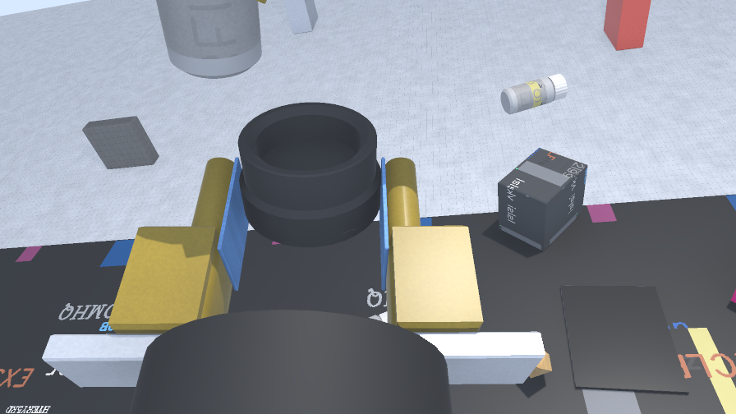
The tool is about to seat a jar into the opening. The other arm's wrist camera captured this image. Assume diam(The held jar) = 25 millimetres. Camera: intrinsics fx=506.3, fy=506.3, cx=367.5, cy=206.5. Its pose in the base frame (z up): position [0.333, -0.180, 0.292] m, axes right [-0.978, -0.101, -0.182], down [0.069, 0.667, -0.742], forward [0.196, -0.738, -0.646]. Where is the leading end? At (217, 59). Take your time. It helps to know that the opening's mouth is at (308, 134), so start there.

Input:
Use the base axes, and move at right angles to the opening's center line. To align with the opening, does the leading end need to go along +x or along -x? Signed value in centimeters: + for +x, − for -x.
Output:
-2.8
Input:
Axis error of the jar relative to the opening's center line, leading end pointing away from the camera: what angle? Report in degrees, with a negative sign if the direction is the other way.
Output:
5
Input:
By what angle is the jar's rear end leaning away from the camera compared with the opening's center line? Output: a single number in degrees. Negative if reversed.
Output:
-5
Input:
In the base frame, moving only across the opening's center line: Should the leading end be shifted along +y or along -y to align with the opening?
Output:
+y
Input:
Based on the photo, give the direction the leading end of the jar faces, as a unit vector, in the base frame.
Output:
[0.25, -0.03, -0.97]
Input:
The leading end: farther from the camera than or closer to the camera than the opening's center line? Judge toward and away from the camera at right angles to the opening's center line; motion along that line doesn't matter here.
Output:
farther
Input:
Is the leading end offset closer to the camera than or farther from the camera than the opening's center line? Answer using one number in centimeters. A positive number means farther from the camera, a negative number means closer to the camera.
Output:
2.6
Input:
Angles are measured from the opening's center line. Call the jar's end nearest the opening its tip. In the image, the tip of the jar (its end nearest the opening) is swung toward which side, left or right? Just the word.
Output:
left
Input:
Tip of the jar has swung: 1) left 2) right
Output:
1
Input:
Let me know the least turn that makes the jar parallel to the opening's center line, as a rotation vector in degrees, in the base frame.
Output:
[4, 4, 1]
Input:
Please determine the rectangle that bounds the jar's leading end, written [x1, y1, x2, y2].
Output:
[178, 41, 255, 78]
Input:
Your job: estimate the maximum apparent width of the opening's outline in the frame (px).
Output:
107 px
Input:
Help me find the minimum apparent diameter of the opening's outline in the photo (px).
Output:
57 px
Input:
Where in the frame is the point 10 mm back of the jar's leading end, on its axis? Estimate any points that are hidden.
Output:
(212, 25)
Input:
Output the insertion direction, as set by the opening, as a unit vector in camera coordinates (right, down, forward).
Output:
[-0.01, 0.77, 0.64]
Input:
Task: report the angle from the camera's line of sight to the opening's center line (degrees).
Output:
58°
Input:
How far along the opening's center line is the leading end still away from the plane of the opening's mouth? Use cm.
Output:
1.2 cm
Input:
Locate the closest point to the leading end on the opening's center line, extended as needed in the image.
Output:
(304, 94)
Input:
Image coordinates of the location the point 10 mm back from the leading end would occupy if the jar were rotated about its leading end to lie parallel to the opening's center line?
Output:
(210, 23)
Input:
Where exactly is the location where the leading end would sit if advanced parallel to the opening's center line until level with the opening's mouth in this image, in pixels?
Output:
(224, 96)
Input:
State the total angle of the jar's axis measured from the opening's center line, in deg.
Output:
6°
